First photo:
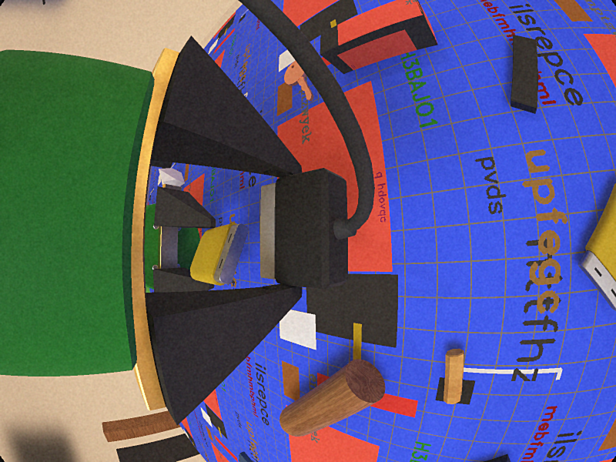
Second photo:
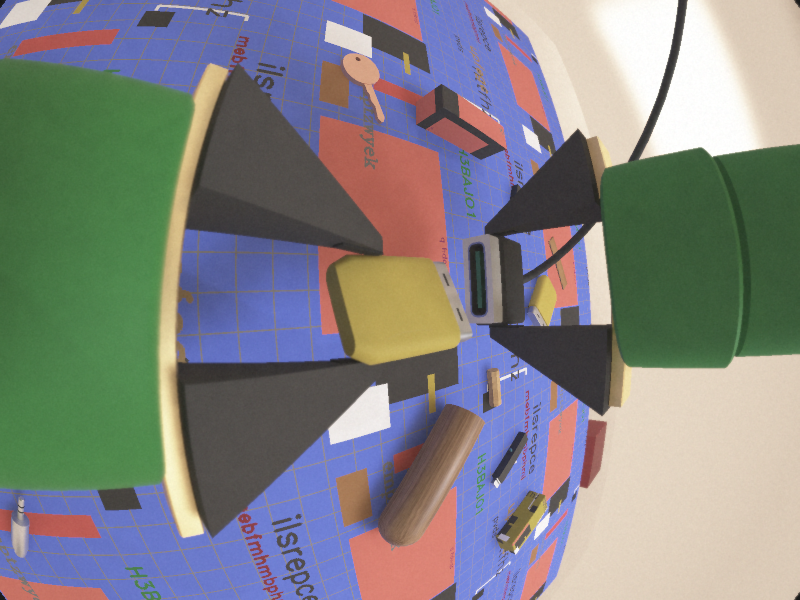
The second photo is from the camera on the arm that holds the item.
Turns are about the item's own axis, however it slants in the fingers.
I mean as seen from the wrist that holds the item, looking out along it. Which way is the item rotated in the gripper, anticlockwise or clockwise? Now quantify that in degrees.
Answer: 23° anticlockwise

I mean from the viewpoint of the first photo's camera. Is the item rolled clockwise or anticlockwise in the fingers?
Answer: Clockwise

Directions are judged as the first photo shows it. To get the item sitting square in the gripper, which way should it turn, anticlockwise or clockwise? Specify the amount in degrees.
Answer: 23° anticlockwise

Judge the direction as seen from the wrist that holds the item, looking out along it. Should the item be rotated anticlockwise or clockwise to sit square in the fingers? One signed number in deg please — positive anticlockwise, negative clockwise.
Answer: -23
